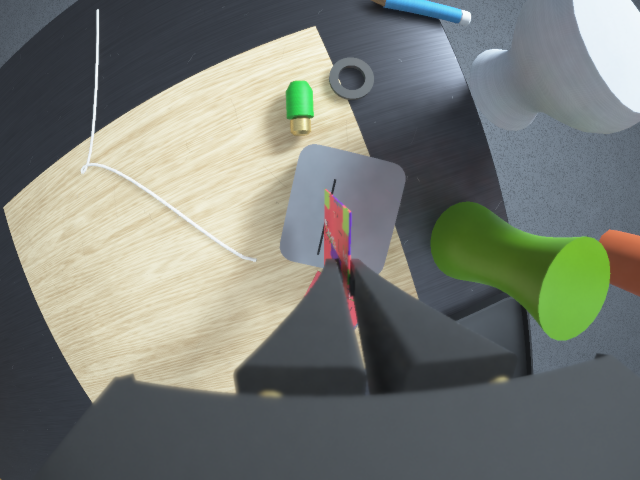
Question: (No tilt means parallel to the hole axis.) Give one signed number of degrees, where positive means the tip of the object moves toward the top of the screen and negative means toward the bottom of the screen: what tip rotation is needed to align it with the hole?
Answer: -5

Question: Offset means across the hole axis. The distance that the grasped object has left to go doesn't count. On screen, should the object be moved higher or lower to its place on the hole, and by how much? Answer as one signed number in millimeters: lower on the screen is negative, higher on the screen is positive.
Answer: +6.5 mm

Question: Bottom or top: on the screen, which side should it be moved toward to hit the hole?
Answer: top

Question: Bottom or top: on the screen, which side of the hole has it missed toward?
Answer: bottom

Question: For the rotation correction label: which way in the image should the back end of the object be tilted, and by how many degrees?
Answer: Left, 5°

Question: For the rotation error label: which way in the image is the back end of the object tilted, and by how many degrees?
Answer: Right, 5°

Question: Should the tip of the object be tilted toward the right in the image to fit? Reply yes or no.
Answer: yes

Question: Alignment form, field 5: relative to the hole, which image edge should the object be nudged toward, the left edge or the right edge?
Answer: Right edge

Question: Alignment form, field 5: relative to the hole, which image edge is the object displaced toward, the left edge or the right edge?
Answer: Left edge

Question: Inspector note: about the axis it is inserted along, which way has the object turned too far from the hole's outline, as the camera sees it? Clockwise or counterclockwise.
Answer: counterclockwise
